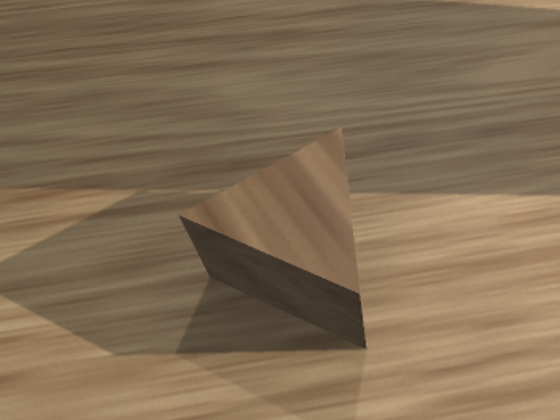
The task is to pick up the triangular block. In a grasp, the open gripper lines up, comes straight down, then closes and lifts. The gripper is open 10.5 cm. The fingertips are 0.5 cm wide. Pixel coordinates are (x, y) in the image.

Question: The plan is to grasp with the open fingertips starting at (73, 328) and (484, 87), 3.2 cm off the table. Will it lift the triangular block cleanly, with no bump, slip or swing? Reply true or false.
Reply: false
